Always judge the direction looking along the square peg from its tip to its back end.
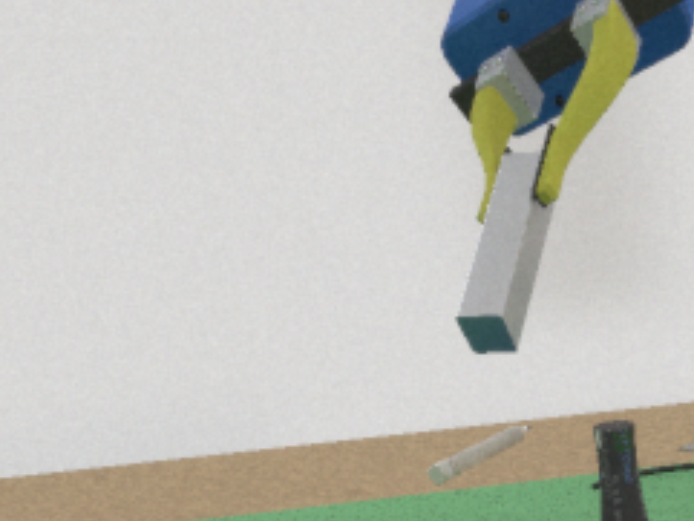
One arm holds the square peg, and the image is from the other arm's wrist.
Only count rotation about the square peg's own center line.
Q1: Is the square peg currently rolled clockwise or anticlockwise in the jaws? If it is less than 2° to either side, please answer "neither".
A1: Clockwise

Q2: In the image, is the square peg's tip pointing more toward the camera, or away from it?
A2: Toward
